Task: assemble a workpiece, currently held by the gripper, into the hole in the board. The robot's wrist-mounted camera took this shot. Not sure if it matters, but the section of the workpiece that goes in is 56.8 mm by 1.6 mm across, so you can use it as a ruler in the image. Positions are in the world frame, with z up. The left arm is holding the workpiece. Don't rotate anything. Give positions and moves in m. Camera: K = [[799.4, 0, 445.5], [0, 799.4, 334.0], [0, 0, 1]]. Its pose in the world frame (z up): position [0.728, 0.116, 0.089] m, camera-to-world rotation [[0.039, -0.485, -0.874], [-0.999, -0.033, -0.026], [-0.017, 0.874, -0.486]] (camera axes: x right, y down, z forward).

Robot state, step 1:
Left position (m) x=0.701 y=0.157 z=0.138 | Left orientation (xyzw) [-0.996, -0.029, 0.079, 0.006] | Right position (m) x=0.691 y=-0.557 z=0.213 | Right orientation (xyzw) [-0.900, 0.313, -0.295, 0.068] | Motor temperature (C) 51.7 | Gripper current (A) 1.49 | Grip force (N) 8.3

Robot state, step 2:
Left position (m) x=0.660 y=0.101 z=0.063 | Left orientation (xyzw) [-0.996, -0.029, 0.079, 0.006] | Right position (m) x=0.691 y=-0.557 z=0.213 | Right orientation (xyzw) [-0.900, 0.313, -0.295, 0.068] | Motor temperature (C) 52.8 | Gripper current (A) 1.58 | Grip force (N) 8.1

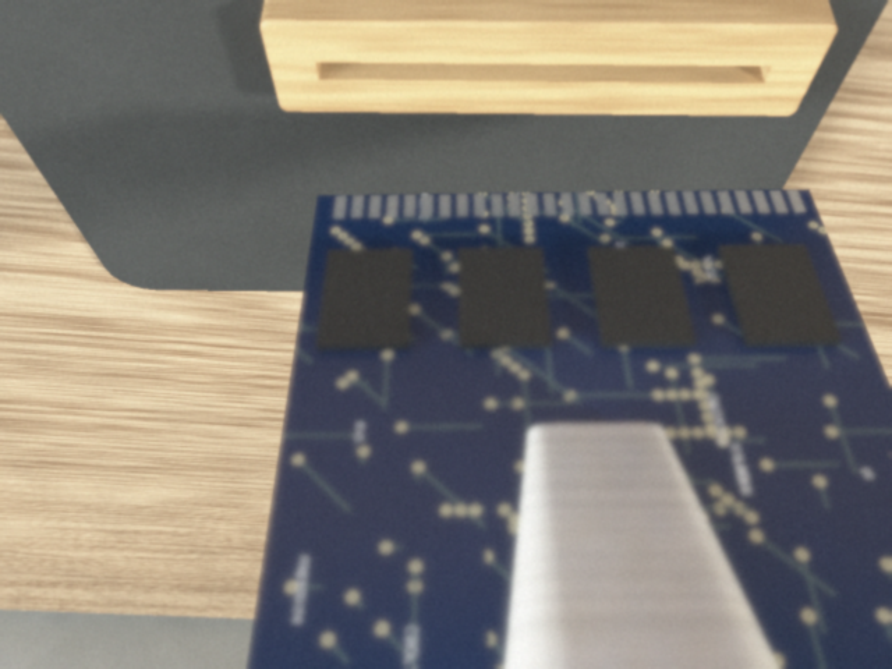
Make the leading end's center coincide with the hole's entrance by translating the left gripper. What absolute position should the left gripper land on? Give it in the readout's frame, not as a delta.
x=0.660 y=0.102 z=0.043
